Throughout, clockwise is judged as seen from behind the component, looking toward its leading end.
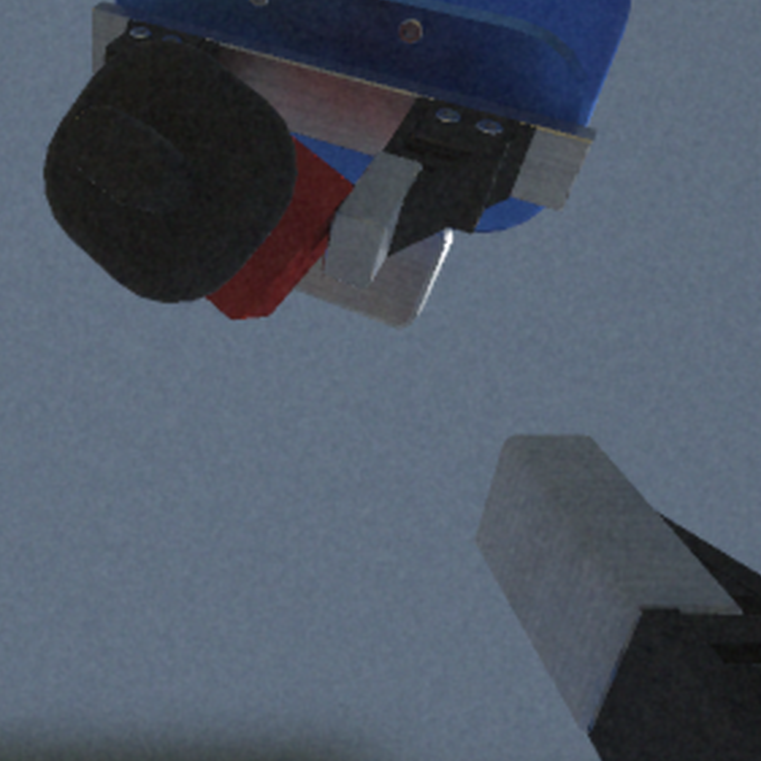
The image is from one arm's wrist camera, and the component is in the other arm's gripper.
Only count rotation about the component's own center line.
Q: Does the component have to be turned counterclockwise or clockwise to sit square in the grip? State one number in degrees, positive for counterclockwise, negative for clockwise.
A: -20.4
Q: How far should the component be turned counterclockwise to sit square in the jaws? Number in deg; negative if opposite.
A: -20.4
